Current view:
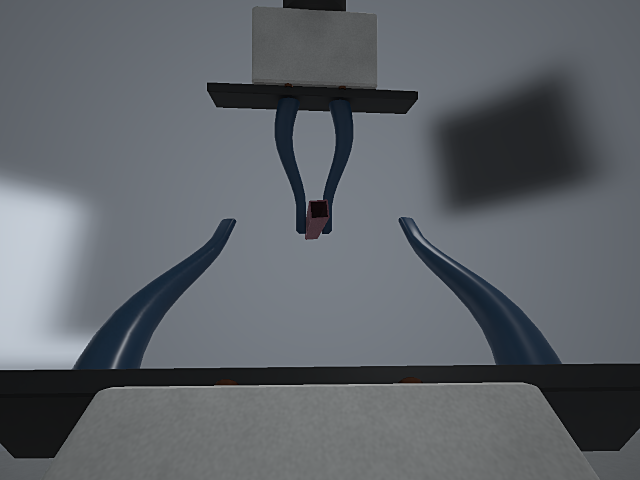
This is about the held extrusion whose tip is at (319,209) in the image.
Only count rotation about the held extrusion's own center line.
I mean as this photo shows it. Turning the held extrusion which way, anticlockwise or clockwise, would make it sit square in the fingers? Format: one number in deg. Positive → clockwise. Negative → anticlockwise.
5
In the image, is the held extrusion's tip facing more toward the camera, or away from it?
Toward
